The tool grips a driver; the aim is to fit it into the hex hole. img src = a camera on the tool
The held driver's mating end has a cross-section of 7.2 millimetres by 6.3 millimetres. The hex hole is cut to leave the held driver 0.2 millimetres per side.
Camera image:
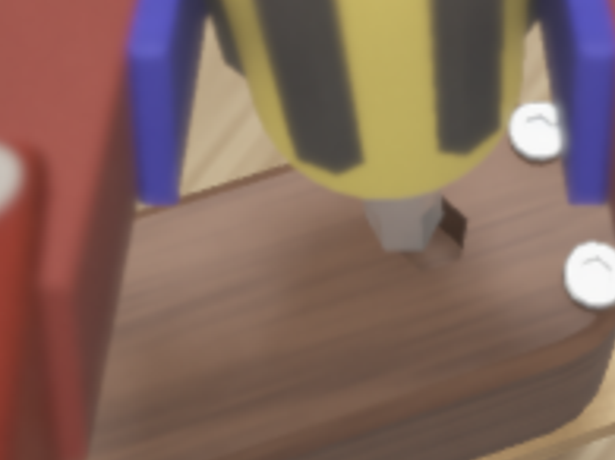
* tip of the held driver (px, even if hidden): (404, 217)
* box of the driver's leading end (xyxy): [373, 188, 435, 246]
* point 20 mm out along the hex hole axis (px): (431, 145)

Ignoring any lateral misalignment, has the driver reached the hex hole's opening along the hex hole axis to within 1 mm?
yes
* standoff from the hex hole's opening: 0.3 mm
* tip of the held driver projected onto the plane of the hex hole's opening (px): (404, 218)

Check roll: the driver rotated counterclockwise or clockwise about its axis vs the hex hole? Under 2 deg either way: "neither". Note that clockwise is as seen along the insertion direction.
clockwise

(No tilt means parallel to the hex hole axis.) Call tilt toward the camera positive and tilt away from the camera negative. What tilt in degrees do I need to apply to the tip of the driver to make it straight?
+2°

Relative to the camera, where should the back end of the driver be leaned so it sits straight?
Away from the camera

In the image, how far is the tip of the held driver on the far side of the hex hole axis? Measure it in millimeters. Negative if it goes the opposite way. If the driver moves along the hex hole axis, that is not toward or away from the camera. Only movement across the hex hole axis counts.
1.2

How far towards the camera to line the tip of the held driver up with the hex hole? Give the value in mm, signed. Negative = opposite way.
1.2

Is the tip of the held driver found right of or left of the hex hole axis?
left

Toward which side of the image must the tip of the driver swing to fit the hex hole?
Left

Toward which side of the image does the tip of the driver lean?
Right
